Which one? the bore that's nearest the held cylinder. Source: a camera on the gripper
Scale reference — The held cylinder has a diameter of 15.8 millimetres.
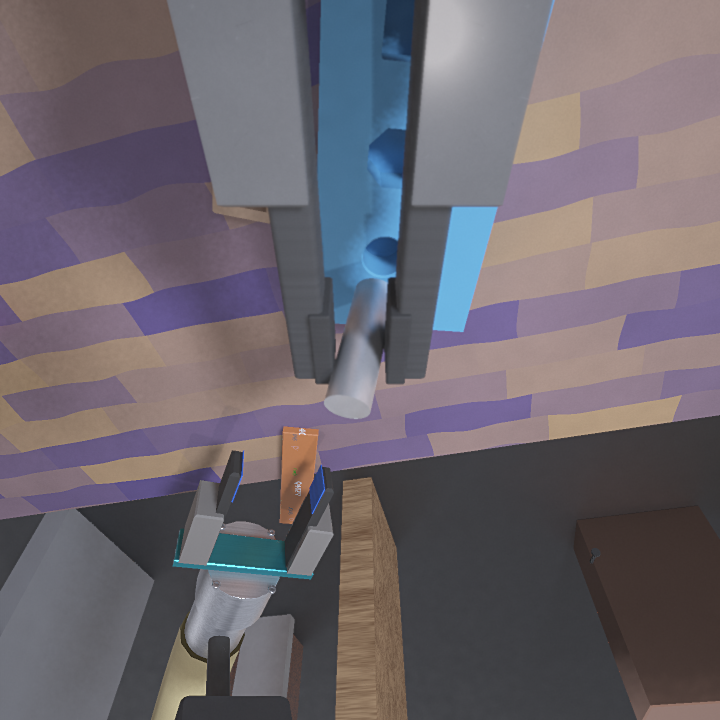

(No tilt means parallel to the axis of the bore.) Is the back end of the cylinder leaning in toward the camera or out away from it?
away

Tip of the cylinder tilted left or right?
Right

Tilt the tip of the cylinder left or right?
Left

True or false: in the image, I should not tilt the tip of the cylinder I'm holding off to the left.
False

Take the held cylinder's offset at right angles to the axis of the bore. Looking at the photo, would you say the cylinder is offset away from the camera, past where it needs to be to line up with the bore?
Yes

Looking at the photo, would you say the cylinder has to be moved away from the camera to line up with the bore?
No

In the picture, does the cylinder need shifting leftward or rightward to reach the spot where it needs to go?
It needs shifting rightward.

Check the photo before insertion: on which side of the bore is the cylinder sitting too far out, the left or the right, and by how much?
The left, 4.4 mm
